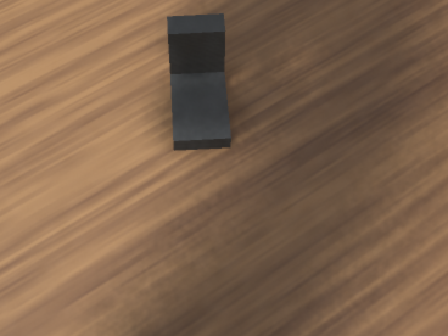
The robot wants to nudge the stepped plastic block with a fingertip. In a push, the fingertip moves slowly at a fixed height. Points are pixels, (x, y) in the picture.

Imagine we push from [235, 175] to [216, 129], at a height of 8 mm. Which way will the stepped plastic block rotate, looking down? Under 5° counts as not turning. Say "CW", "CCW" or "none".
none
